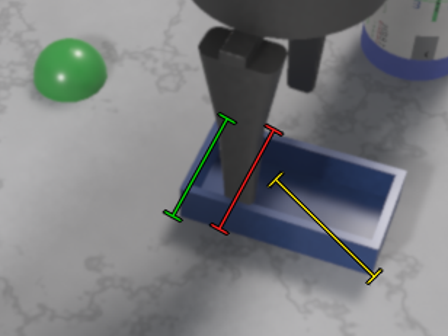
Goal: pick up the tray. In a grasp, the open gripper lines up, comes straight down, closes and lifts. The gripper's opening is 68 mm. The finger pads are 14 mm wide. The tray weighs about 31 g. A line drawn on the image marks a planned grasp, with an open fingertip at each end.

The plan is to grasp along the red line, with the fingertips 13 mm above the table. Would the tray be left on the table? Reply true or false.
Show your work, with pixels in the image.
Open fingertips: (219, 229) and (273, 129)
Way in: clear.
The fingers overlap it by 8 mm from their tips.
Width at the pads: 49 mm
Once gripped, the pads press on it head-on.
Weight: about 31 g
Center of mass: (291, 197), 23 mm horizontally from the middle of where it's gripped
The pads can hold that.
Answer: false
